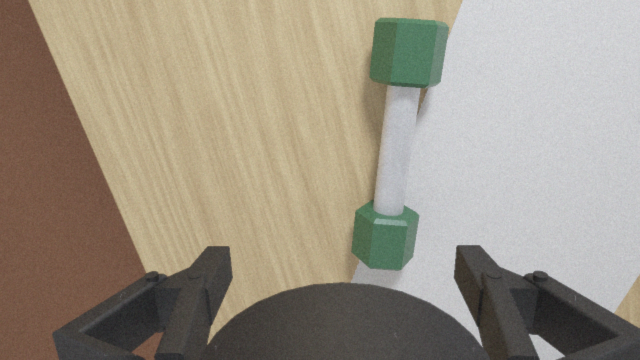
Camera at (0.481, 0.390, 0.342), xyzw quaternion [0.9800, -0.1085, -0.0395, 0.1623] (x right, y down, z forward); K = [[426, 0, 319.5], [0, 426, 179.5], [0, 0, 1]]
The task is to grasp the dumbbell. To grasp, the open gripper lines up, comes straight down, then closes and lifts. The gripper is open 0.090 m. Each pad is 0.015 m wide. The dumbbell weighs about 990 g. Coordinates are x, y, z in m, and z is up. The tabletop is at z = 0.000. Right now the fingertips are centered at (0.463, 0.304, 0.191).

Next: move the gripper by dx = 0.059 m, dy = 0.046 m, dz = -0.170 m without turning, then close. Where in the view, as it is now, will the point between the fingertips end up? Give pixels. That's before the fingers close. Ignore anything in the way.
(405, 75)

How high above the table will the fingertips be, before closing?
0.020 m

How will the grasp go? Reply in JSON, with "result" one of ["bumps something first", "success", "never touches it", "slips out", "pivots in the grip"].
{"result": "pivots in the grip"}

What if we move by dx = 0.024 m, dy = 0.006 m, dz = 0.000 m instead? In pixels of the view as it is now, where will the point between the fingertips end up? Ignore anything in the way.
(398, 239)

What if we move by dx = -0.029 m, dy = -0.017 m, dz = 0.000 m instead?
(283, 308)
